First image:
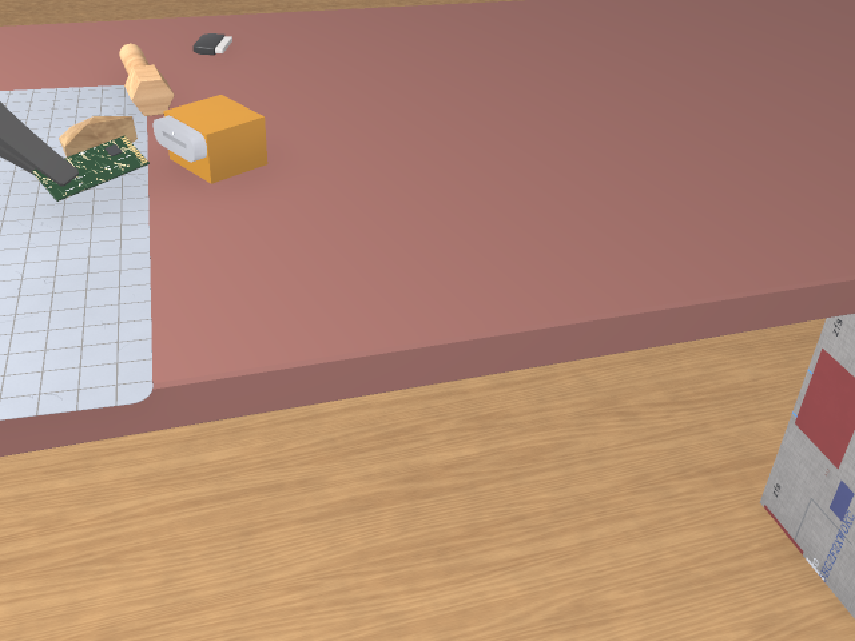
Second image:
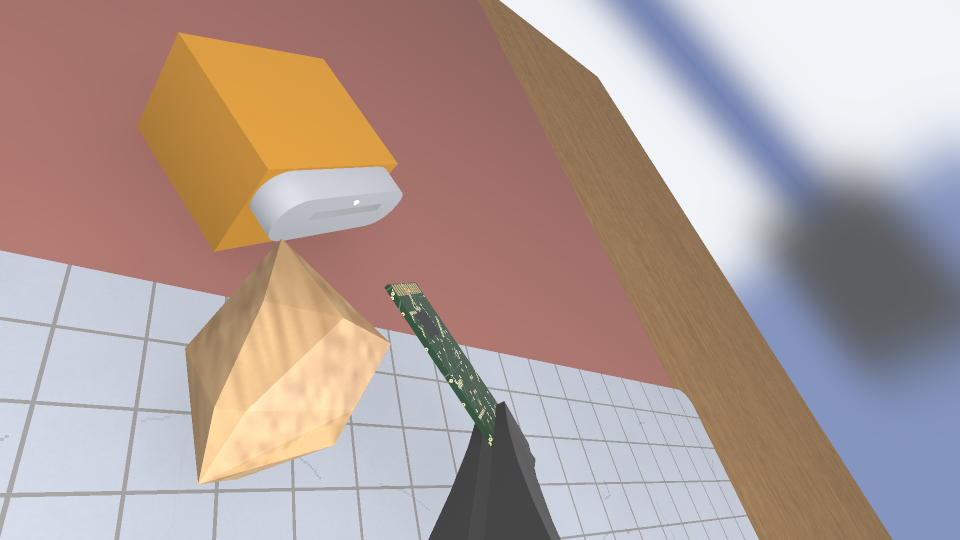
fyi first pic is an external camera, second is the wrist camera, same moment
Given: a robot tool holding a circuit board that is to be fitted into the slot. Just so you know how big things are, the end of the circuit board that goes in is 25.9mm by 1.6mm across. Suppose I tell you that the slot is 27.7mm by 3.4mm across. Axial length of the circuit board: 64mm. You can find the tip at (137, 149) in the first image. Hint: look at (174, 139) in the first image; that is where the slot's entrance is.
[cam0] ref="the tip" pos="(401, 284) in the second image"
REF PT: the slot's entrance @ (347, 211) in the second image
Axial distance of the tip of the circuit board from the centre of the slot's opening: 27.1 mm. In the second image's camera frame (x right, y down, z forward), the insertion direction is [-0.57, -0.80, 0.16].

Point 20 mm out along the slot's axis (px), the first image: (147, 148)
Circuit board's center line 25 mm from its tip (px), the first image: (102, 163)
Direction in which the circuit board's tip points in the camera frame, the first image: [0.66, -0.45, 0.60]
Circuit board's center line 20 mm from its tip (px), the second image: (440, 343)
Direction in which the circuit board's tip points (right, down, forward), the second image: [-0.57, -0.82, 0.09]
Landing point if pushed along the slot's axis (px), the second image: (350, 209)
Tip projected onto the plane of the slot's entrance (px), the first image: (174, 138)
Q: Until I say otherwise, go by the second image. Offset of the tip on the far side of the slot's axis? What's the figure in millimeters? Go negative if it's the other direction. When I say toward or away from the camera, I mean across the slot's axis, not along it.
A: -0.6
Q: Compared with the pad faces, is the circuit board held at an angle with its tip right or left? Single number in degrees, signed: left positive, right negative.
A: 7.6
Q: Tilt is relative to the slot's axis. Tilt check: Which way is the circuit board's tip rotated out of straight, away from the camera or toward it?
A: The tip is rotated 4.3° toward the camera.
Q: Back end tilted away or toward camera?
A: away
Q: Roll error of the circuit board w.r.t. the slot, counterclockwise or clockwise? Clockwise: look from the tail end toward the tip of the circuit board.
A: Clockwise
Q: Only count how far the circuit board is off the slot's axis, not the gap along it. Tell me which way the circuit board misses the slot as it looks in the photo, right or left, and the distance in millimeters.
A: Right, 1.0 millimeters
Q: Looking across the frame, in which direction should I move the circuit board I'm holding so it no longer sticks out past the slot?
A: To the left.
